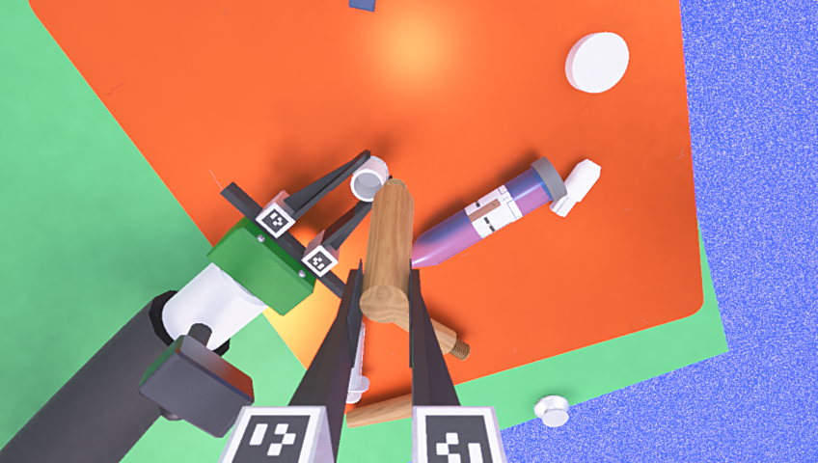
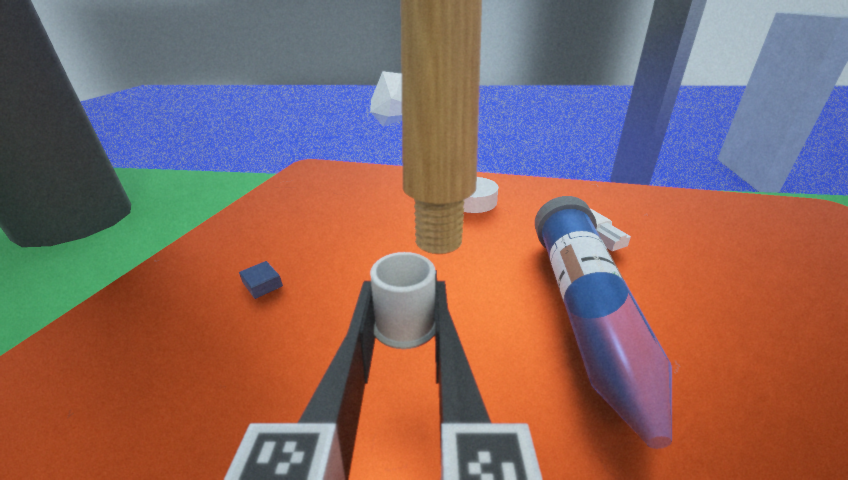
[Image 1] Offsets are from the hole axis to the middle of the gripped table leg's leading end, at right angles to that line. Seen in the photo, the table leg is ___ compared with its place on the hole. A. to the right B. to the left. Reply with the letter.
A

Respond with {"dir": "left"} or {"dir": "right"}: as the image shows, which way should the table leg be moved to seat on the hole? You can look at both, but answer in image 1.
{"dir": "left"}

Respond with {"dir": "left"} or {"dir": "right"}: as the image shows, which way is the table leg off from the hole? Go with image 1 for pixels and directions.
{"dir": "right"}
